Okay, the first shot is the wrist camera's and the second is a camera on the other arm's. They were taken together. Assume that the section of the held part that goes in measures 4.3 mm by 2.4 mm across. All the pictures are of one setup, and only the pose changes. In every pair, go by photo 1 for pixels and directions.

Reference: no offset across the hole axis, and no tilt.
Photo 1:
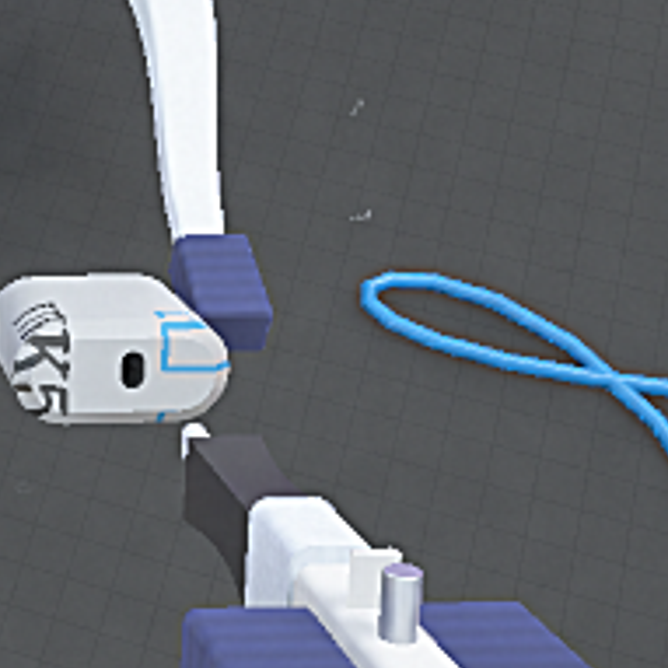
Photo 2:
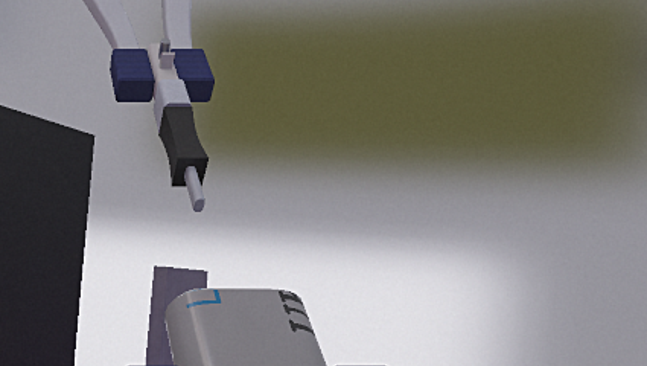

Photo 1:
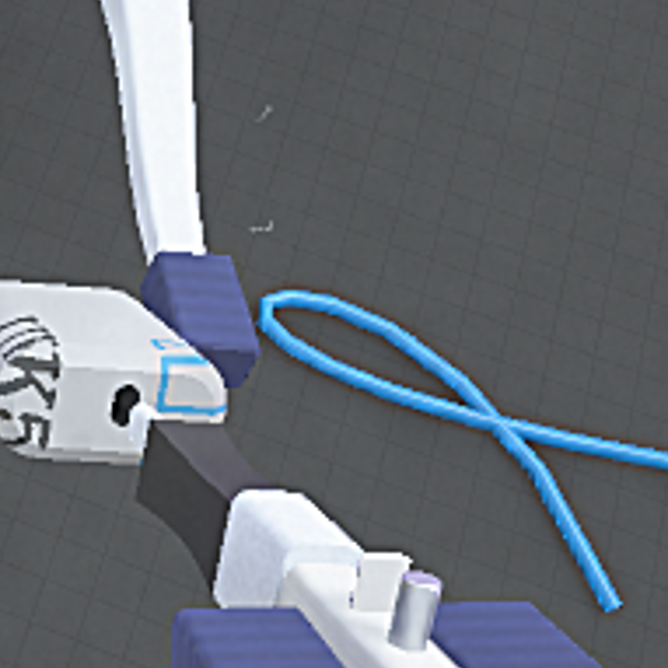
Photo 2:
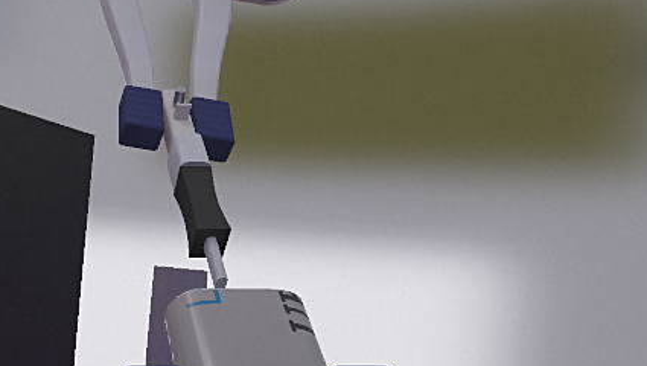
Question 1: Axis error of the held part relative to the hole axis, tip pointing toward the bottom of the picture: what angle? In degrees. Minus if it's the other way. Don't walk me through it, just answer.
0
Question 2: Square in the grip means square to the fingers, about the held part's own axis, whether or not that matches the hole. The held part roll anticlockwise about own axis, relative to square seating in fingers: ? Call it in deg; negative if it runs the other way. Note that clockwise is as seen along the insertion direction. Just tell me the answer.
-7
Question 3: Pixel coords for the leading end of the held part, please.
(139, 421)

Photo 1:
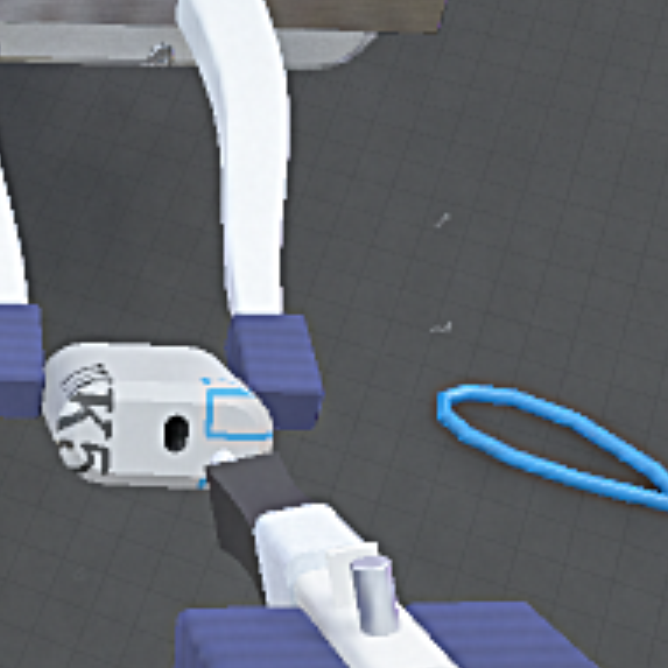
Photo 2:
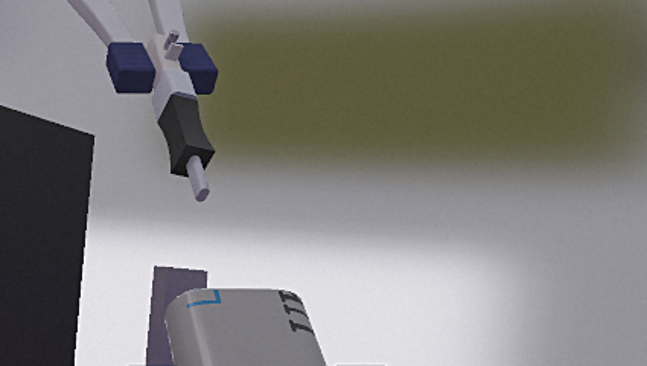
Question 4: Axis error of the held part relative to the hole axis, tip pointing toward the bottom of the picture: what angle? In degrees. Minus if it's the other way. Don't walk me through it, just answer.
0
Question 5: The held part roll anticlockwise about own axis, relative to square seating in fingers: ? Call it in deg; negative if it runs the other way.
12
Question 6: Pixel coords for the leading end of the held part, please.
(223, 468)

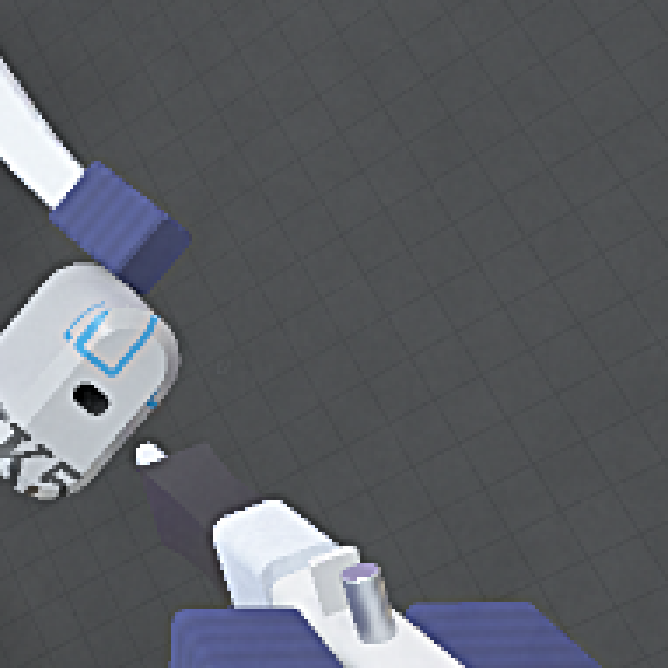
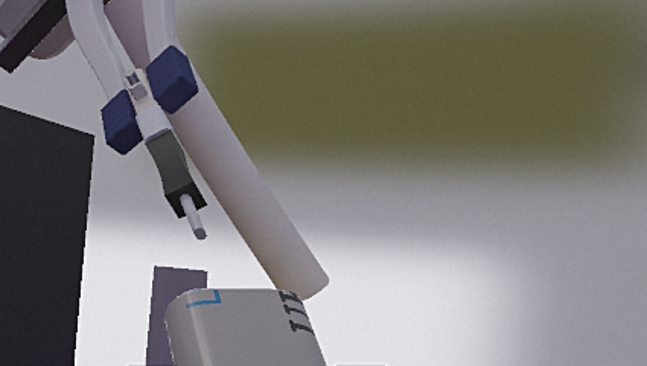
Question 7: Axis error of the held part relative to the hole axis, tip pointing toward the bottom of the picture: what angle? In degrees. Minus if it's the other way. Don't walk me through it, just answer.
2
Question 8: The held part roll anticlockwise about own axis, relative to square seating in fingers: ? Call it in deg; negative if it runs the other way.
19
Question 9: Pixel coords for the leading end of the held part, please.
(148, 461)

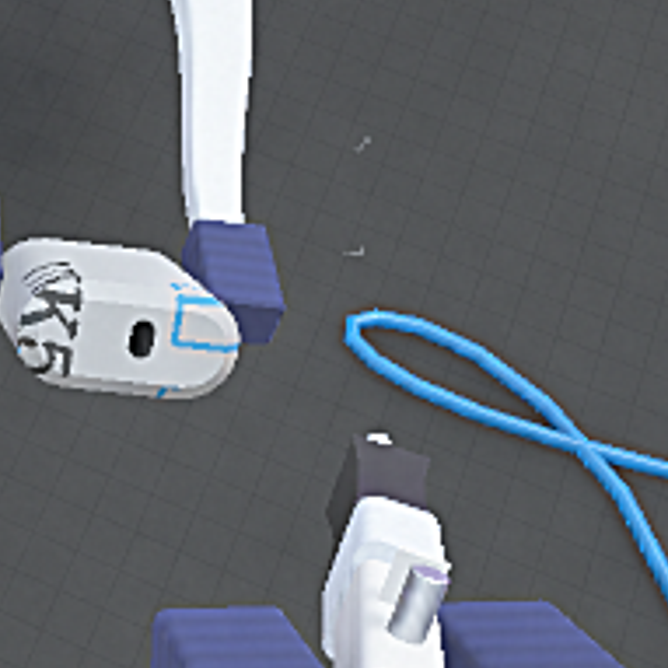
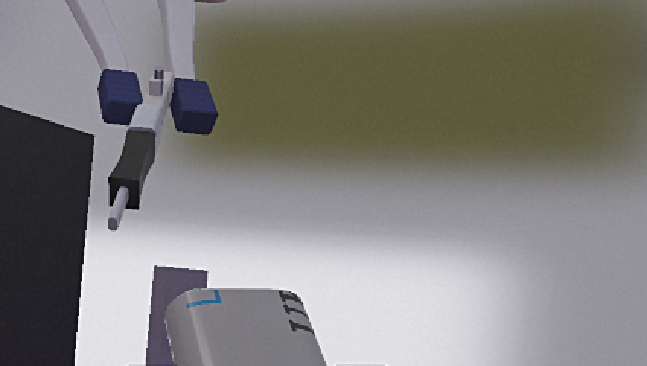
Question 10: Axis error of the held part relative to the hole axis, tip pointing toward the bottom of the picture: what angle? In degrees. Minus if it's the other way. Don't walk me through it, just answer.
0
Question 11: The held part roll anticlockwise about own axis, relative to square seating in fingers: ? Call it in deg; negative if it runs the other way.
-15
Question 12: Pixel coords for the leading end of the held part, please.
(374, 451)

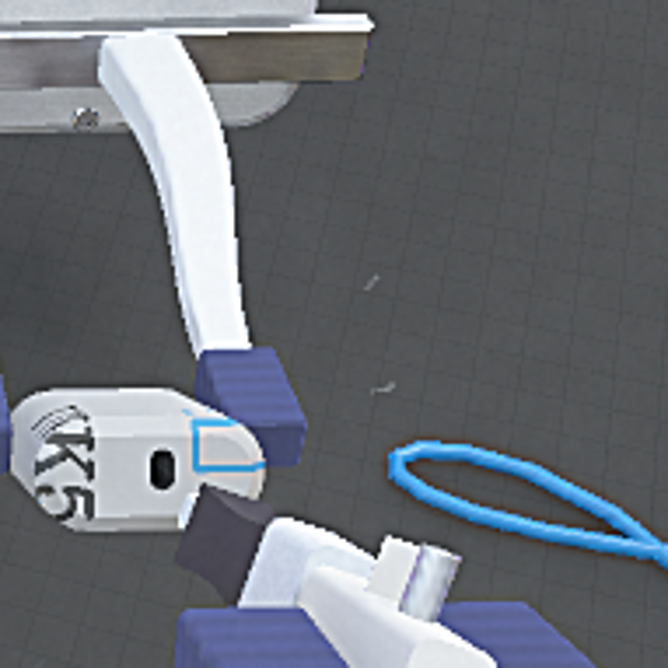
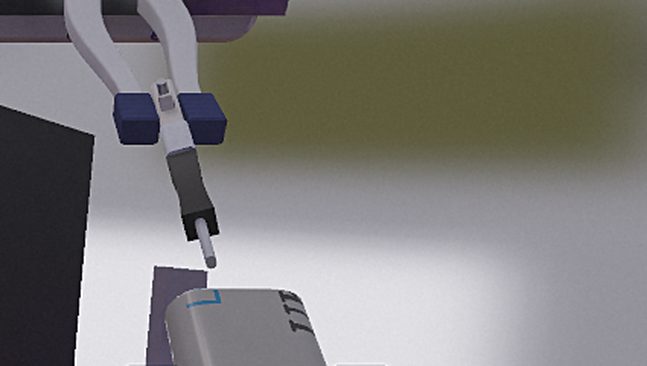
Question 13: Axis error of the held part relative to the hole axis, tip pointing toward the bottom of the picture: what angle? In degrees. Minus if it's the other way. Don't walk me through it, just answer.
0
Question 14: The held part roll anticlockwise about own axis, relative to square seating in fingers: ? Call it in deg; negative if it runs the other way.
-20
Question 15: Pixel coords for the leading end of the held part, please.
(190, 511)
